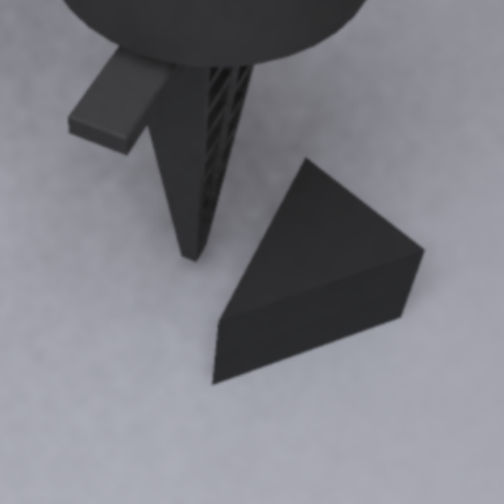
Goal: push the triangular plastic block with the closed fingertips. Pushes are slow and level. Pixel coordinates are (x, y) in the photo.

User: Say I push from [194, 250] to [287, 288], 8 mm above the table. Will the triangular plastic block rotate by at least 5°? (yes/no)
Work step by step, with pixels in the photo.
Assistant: In the photo, it goes mostly right.
The center of mass is at [309, 275]. Projected to the push's height, it's at [305, 294].
The push's line passes through the center of mass.
Pushing right, through the center of mass, slides it with almost no turn.
Answer: no
